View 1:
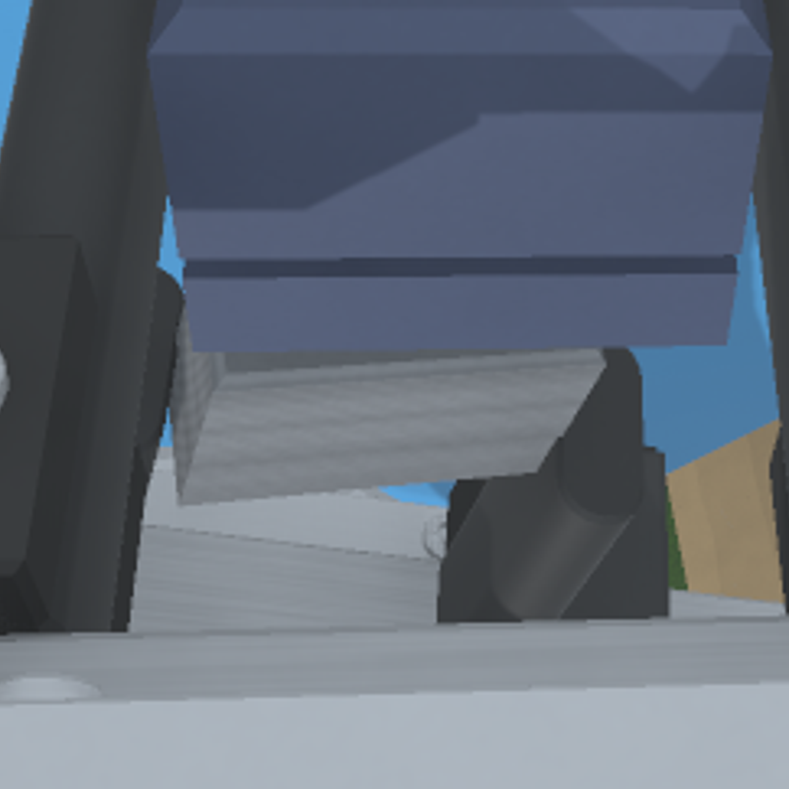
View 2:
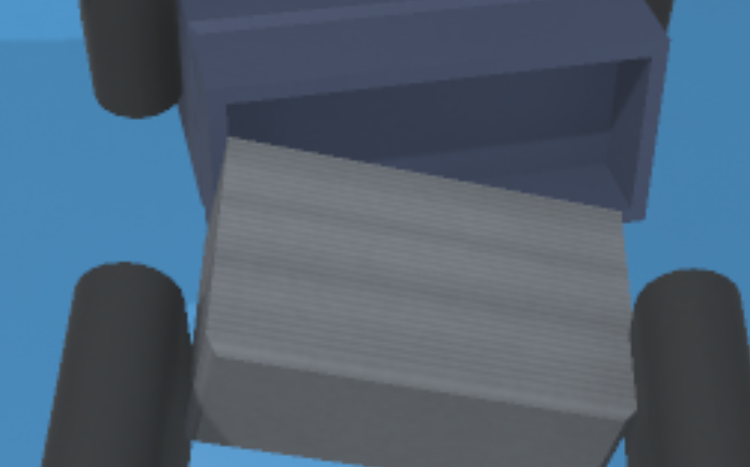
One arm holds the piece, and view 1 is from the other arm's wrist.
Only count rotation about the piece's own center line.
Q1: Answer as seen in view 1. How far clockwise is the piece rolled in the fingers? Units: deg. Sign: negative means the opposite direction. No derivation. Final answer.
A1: -14
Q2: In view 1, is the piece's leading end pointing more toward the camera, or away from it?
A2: Toward
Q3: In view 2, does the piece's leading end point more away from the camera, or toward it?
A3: Away
